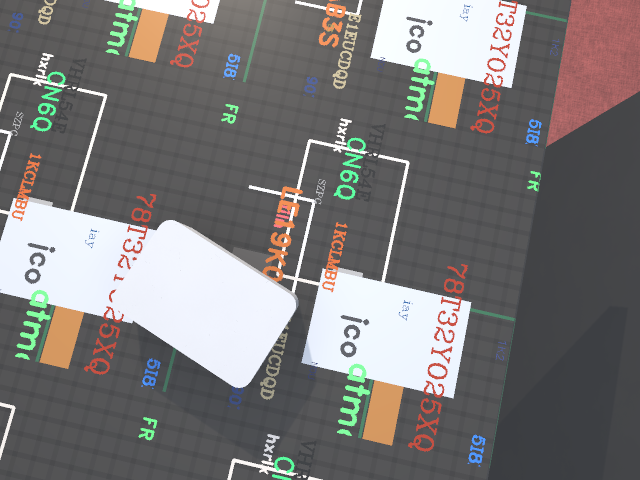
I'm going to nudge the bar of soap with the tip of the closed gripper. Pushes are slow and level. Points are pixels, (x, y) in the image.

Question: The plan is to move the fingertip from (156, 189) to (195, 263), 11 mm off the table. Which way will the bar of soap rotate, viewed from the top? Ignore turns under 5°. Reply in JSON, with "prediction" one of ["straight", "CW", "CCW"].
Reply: {"prediction": "straight"}
